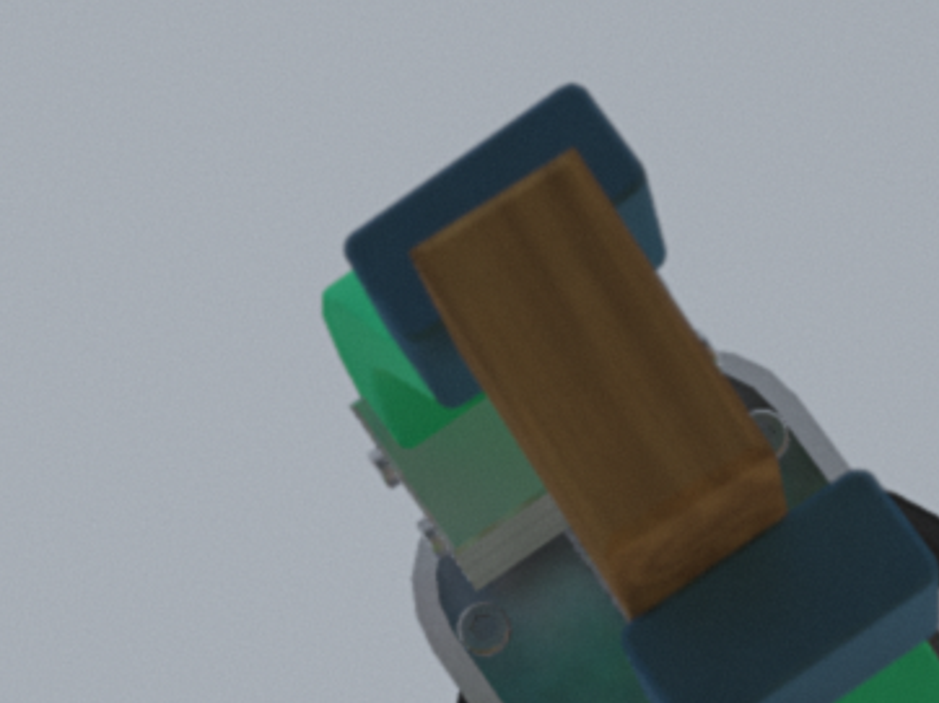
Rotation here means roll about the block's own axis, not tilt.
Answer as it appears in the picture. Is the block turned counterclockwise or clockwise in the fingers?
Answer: clockwise

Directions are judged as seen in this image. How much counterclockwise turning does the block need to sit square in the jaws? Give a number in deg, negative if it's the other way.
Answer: 3
